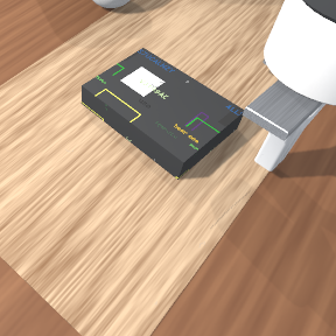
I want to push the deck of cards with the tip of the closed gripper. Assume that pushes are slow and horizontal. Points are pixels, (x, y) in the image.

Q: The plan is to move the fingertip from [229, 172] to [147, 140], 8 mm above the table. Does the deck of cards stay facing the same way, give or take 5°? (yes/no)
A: no

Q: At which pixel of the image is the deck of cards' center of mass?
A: [158, 106]
